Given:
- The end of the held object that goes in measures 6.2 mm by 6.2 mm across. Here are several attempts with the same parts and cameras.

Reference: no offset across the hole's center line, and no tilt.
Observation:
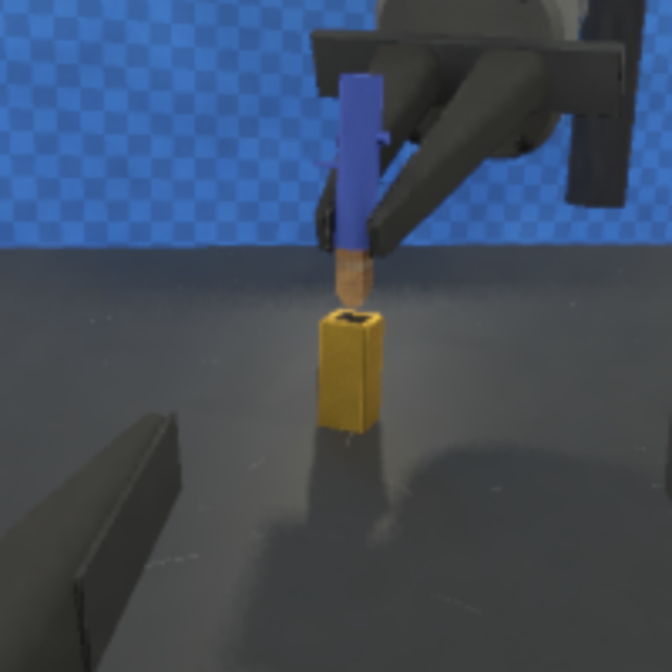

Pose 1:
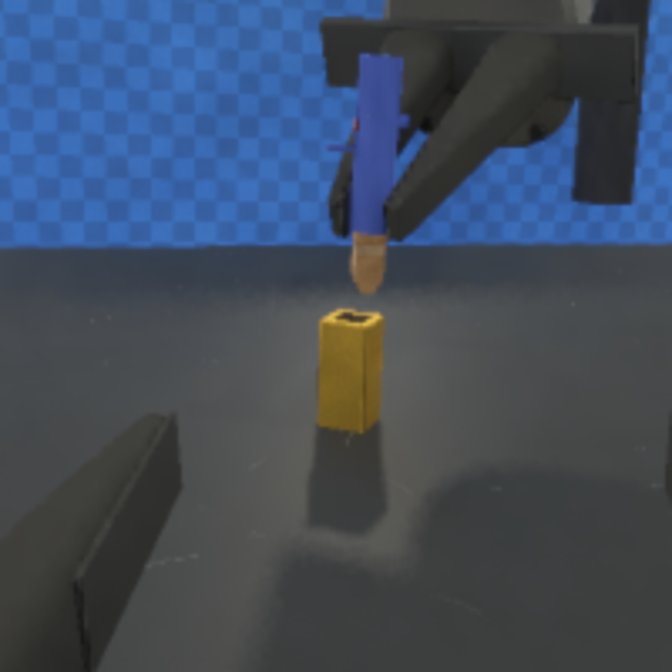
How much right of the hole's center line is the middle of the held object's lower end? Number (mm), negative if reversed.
2.7

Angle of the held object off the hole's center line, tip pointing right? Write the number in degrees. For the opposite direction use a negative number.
-1

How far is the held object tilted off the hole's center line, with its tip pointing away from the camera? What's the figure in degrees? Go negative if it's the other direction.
1

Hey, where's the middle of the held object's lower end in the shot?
[365, 291]

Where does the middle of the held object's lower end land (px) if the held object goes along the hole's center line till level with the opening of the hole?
[364, 321]

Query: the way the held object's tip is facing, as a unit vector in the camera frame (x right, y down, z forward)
[-0.08, 0.96, 0.27]

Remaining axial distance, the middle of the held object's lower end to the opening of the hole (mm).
6.6 mm

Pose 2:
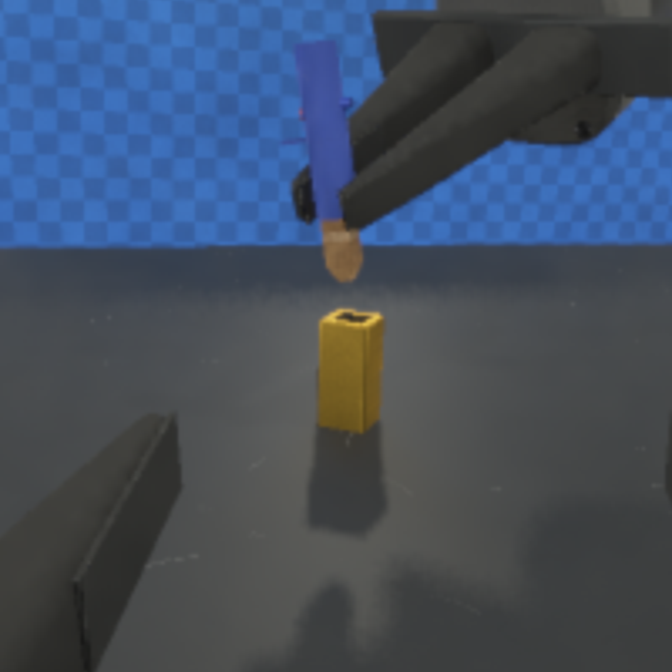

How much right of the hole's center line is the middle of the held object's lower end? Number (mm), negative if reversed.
-1.5

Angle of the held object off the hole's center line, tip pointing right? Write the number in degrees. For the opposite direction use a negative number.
10

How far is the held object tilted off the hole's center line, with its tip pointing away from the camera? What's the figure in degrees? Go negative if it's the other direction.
-5

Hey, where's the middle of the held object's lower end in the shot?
[347, 280]

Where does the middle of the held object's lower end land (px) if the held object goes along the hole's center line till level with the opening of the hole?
[345, 321]

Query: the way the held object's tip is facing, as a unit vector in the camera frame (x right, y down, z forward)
[0.12, 0.98, 0.19]

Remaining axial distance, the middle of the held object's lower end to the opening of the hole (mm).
9.2 mm

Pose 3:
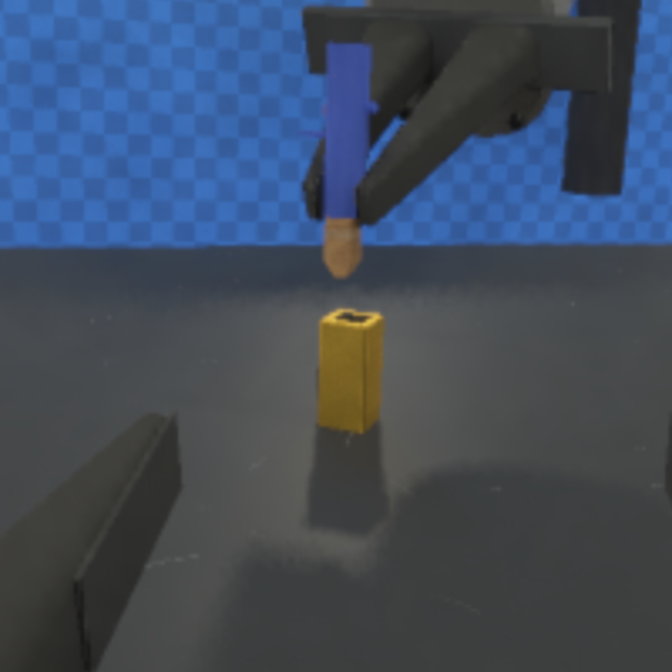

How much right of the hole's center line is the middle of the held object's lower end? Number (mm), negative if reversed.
-2.7

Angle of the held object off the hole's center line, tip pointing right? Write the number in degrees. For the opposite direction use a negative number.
0

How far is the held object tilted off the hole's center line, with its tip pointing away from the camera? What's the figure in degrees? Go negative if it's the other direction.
0

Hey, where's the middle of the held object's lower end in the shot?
[341, 276]

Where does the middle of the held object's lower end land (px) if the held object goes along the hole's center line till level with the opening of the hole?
[340, 313]

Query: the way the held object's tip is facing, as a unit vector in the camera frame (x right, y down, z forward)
[-0.06, 0.97, 0.25]

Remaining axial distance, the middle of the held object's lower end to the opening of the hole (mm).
8.7 mm
